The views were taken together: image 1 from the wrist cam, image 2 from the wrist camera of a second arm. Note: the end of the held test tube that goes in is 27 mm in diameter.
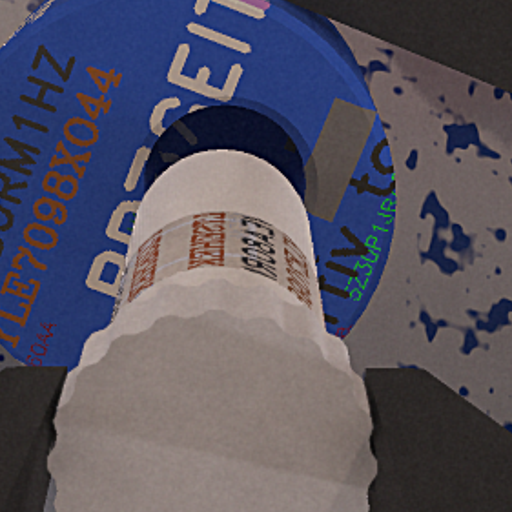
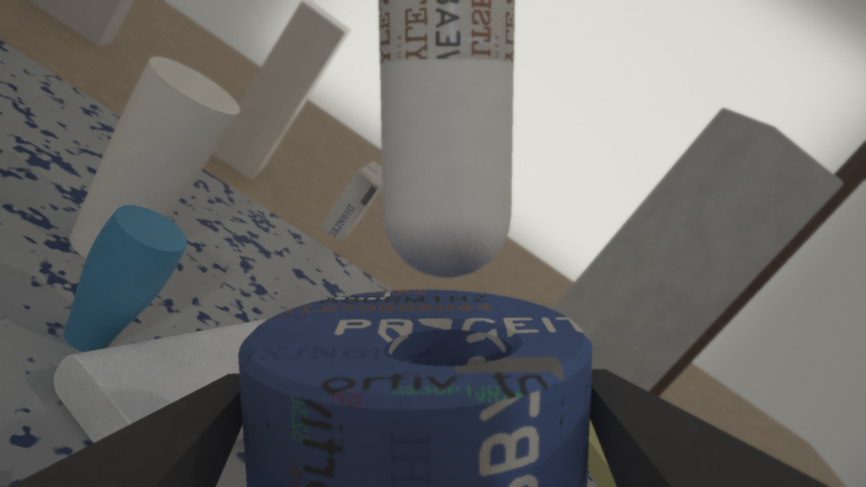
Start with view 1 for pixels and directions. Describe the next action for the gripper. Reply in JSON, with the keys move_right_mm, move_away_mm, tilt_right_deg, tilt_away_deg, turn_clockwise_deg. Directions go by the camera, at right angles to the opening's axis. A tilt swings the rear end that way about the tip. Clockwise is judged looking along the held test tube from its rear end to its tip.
{"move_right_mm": 0.1, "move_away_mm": 0.0, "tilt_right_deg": 0, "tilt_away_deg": 0, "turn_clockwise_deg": 0}
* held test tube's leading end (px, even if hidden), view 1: (222, 212)
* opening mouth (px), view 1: (224, 187)
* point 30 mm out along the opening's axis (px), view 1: (221, 242)
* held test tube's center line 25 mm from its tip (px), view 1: (220, 263)
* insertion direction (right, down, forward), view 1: [-0.02, -0.20, 0.98]
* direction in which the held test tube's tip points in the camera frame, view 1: [-0.02, -0.20, 0.98]
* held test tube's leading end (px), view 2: (447, 274)
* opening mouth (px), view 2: (447, 340)
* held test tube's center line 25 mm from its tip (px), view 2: (446, 157)
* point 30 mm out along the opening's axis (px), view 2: (447, 202)
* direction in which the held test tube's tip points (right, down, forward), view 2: [0.01, 0.98, 0.19]
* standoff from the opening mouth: 1.5 cm
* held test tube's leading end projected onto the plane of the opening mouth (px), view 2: (447, 339)
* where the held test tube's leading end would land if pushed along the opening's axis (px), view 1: (224, 187)
